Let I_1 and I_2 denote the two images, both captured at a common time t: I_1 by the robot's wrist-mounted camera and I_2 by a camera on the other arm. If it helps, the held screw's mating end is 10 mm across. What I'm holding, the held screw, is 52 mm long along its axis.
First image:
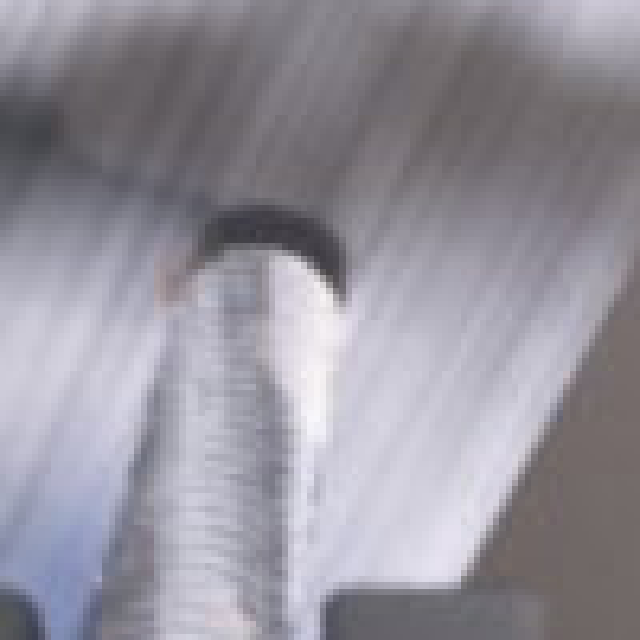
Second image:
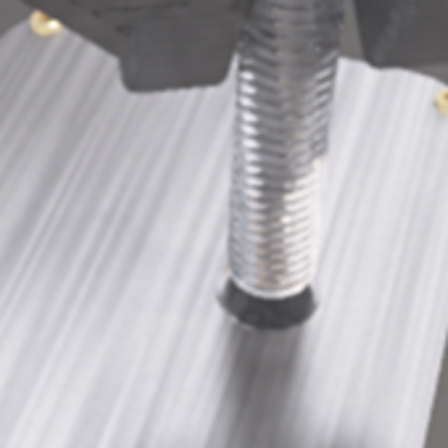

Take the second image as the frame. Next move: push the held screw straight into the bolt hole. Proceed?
Yes. It's lined up and straight, so guide it straight in.
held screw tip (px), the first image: [257, 322]
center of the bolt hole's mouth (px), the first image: [263, 288]
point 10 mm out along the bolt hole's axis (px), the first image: [245, 370]
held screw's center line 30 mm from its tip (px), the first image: [194, 620]
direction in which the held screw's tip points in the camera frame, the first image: [0.00, -0.27, 0.96]
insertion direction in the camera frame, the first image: [0.00, -0.28, 0.96]
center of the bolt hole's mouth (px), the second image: [268, 290]
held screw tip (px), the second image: [270, 265]
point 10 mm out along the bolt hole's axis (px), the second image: [273, 228]
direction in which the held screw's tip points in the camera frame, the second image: [-0.02, 0.72, 0.69]
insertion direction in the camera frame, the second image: [-0.02, 0.71, 0.70]
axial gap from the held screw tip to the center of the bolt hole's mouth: 4.2 mm
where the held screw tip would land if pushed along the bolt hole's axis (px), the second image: [268, 290]
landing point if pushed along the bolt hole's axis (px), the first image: [263, 289]
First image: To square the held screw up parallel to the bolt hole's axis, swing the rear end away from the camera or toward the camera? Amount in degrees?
0°
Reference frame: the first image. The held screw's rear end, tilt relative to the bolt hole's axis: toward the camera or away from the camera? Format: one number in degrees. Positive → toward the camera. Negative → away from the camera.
0
